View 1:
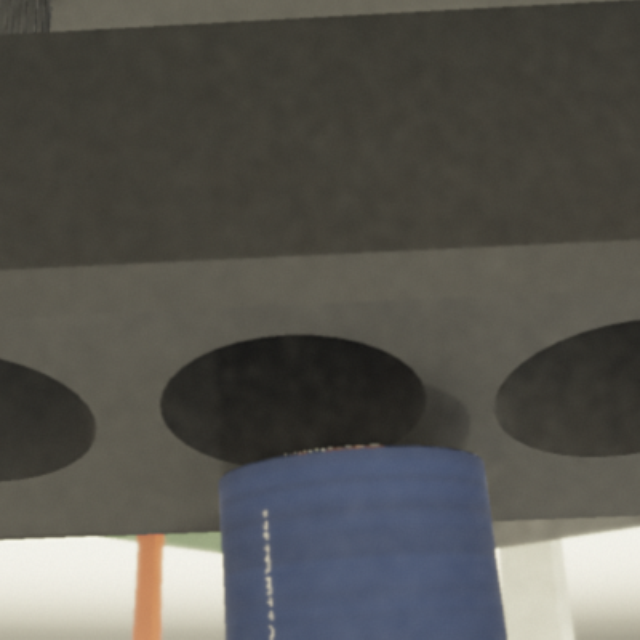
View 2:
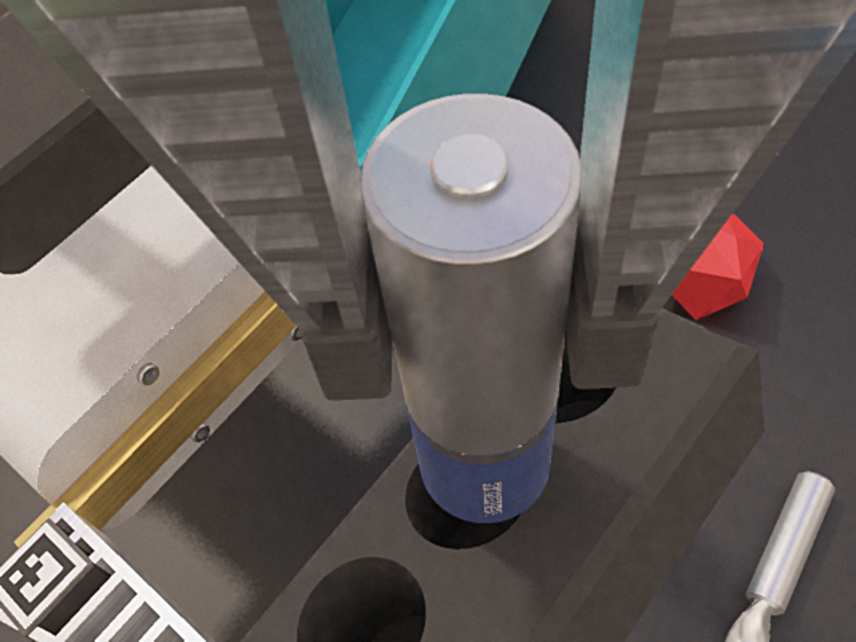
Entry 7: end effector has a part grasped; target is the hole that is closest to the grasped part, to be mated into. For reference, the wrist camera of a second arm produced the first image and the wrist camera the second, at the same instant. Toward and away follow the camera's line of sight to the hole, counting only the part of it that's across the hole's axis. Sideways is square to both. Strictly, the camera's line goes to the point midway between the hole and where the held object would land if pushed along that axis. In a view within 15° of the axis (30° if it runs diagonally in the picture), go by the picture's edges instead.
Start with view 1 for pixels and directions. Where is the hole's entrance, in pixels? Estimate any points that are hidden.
[293, 408]
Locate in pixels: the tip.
[349, 470]
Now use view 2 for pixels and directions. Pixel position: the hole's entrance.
[466, 488]
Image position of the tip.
[484, 460]
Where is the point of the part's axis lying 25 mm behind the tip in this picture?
[481, 389]
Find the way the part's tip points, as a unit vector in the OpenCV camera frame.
[0.08, 0.53, 0.85]
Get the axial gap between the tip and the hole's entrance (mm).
5
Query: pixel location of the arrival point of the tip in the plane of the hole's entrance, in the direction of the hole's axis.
[492, 475]
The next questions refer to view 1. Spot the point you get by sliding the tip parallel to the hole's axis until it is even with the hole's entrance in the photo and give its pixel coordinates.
[346, 419]
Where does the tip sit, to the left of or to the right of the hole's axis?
Right
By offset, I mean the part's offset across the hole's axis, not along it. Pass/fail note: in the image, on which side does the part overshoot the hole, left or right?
Right
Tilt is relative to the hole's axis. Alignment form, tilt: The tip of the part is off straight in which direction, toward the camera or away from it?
The tip is off straight by 16° toward the camera.
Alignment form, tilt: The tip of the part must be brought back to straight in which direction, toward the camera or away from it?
The tip must be brought back 16° away from the camera.
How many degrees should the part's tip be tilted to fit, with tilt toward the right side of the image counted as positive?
2°
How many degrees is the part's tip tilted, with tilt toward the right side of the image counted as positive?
-2°
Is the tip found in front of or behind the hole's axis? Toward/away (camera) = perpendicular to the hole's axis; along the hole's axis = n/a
Behind
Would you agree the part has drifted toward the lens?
No
